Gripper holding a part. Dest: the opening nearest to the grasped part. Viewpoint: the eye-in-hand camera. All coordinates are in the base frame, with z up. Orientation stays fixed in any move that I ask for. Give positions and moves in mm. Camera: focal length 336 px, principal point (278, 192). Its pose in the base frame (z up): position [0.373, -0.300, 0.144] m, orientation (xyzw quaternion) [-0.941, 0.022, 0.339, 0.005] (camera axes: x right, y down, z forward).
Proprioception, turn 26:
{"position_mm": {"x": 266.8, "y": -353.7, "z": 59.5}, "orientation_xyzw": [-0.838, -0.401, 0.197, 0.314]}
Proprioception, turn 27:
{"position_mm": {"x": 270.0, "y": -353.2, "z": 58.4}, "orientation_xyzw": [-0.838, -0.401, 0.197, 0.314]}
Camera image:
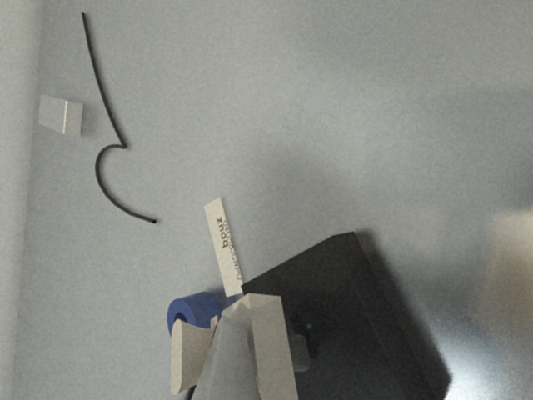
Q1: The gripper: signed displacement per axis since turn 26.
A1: {"x": 3.2, "y": 0.5, "z": -1.1}

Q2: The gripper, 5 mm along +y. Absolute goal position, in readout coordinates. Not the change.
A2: {"x": 270.0, "y": -348.2, "z": 58.4}

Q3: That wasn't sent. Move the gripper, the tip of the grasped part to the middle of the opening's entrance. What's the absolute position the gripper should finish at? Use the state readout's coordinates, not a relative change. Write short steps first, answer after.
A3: Now at {"x": 270.0, "y": -353.2, "z": 58.4}
Move by {"x": -3.6, "y": 8.4, "z": -2.6}
x: 270.0 - 3.6 = 266.4
y: -353.2 + 8.4 = -344.8
z: 58.4 - 2.6 = 55.8
Final answer: {"x": 266.4, "y": -344.8, "z": 55.8}

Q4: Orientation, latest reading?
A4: [-0.838, -0.401, 0.197, 0.314]
